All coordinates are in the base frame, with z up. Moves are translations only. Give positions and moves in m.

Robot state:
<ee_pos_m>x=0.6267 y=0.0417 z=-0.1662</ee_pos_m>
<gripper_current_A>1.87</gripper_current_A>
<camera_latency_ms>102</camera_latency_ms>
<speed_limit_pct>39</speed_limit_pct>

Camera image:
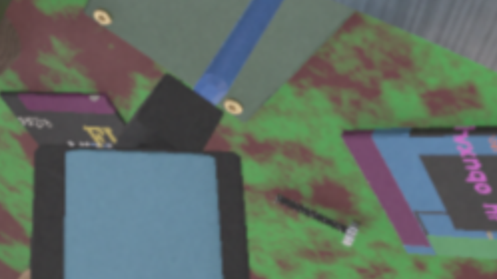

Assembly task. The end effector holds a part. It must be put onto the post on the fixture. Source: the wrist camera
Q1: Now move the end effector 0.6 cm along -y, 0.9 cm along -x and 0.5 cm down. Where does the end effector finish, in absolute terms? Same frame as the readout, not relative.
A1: x=0.6177 y=0.0357 z=-0.1712
